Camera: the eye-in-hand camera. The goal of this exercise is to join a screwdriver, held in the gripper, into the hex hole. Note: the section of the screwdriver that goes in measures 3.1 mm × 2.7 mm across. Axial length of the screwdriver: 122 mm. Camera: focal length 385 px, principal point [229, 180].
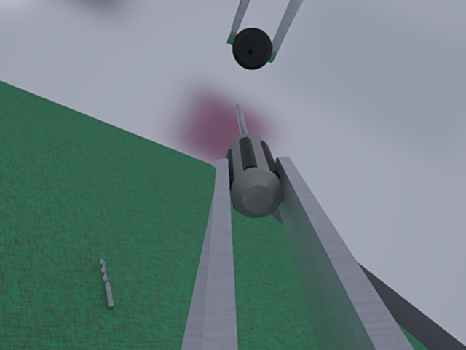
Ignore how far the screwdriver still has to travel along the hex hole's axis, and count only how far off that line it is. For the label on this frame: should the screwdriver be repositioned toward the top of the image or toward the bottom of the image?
Top

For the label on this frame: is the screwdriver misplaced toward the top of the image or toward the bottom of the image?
Bottom

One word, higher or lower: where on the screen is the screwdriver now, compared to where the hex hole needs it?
lower

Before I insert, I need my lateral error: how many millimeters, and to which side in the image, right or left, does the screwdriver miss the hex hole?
6.3 mm, left

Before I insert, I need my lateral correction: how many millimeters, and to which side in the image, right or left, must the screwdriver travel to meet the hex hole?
6.3 mm, right

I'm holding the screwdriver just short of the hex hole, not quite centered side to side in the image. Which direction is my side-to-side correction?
Rightward.
